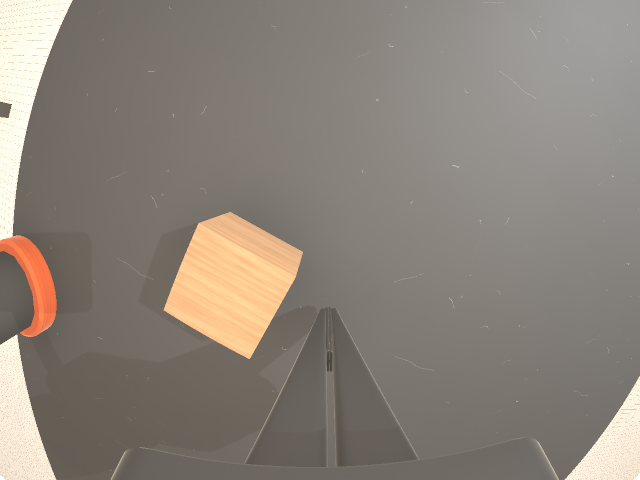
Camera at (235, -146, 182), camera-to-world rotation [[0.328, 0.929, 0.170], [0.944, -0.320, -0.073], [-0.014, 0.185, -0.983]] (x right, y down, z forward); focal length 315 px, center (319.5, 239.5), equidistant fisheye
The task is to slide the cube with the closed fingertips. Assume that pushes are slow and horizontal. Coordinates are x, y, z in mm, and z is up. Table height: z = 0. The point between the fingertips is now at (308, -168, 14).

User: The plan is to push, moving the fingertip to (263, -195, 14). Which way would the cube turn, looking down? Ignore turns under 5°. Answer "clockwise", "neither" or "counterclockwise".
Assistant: counterclockwise
